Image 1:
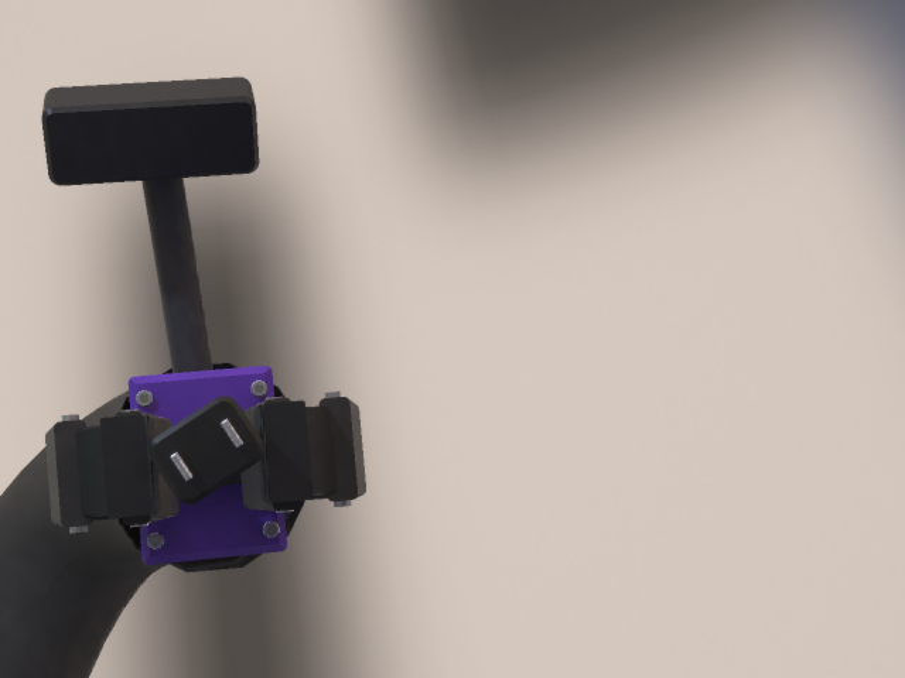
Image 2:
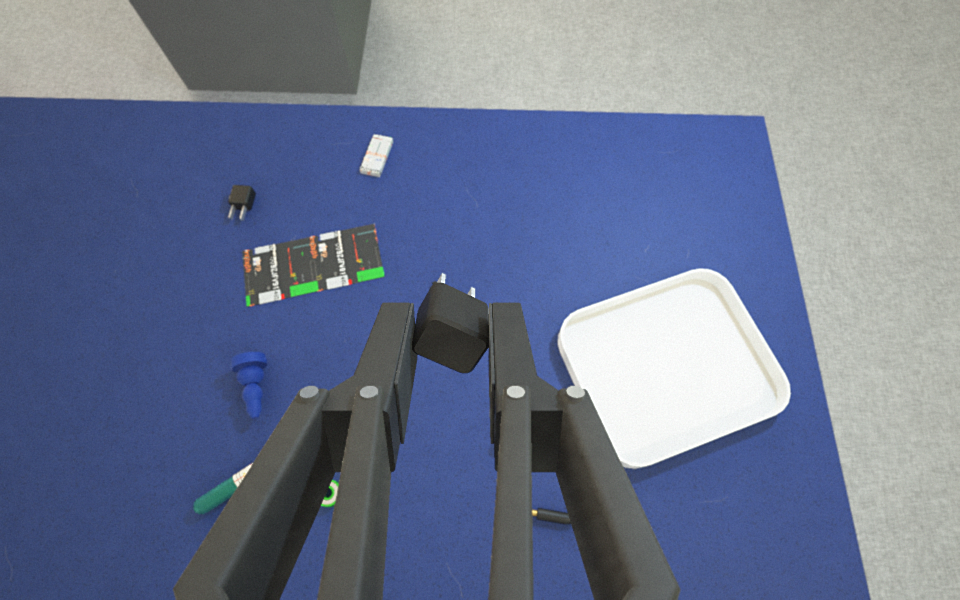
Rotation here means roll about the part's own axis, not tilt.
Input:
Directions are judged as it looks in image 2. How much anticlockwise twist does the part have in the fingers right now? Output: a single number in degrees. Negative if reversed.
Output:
-29

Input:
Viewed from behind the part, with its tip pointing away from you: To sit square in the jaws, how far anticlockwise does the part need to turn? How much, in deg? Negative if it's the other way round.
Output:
29
